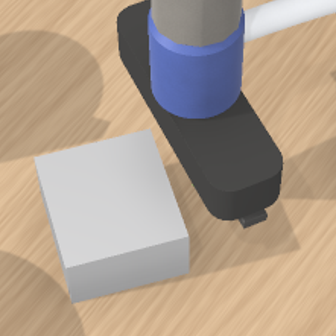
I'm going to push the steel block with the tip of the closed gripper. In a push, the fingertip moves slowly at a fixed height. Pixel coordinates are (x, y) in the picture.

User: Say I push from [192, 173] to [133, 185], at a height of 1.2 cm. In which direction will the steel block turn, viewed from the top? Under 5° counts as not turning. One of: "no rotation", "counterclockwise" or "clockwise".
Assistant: counterclockwise
